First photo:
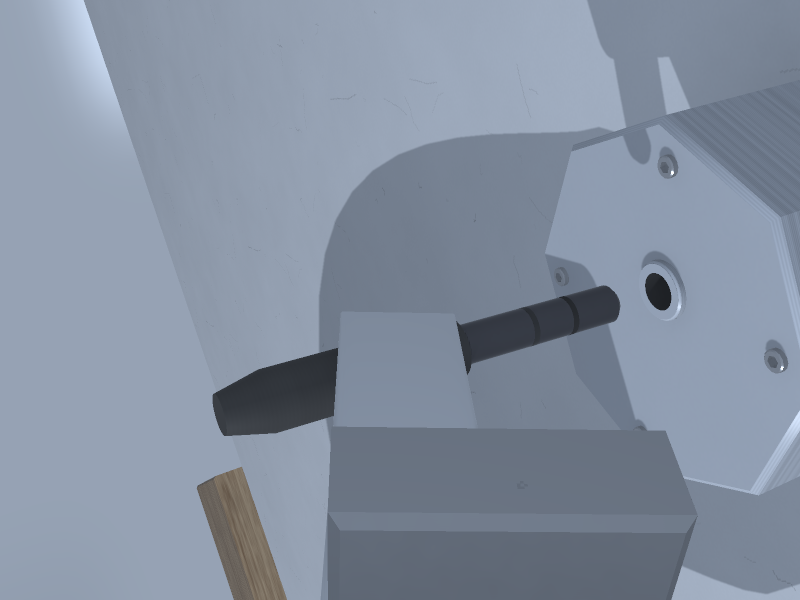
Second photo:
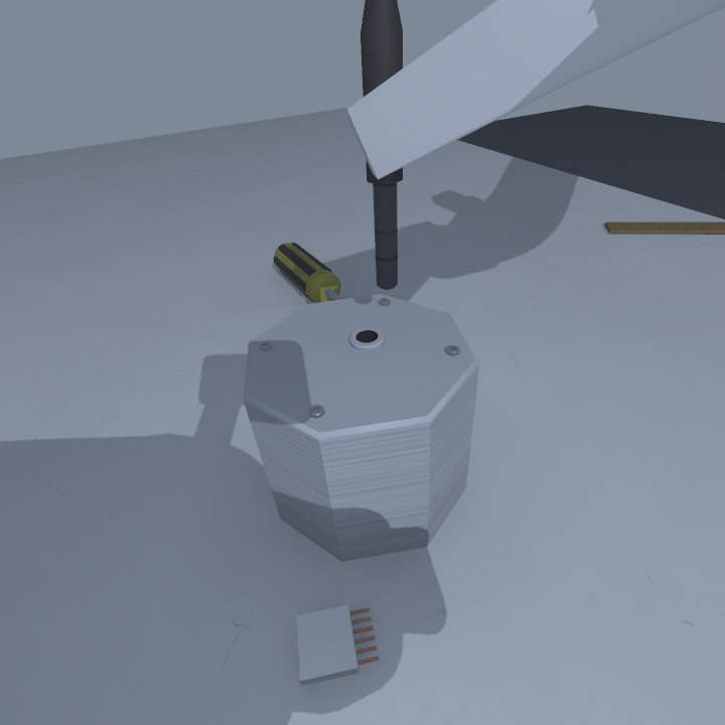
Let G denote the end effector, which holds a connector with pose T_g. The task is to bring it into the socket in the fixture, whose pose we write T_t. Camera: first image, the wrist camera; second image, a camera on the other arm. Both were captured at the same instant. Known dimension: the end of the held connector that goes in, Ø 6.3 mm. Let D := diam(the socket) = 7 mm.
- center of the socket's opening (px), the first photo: (658, 291)
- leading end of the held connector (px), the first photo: (611, 302)
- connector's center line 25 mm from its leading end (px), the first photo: (483, 339)
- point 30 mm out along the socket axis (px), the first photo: (517, 340)
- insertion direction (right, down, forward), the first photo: [0.89, -0.28, 0.36]
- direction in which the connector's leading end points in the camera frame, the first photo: [0.89, -0.23, 0.39]
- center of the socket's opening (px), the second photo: (366, 336)
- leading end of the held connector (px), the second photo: (387, 286)
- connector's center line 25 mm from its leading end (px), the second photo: (385, 199)
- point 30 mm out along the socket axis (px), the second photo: (359, 244)
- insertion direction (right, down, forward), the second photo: [0.08, 0.80, 0.60]
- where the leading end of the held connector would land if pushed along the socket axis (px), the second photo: (389, 329)
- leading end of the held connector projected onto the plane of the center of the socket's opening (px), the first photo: (682, 278)
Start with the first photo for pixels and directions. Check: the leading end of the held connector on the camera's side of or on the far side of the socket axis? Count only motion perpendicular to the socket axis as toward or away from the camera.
camera's side
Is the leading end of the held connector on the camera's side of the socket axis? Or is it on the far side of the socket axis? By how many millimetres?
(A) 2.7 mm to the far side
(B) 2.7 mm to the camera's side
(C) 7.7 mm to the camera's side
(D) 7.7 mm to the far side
C
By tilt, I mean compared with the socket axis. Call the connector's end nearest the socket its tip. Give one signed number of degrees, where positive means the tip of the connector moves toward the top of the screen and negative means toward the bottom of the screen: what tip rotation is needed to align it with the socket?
2
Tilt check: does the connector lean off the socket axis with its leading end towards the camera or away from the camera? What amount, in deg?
2° away
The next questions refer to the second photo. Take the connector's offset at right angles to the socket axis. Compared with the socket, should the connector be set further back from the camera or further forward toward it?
Further forward
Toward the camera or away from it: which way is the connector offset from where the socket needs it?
Away
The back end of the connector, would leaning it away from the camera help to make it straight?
No
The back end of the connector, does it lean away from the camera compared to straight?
Yes
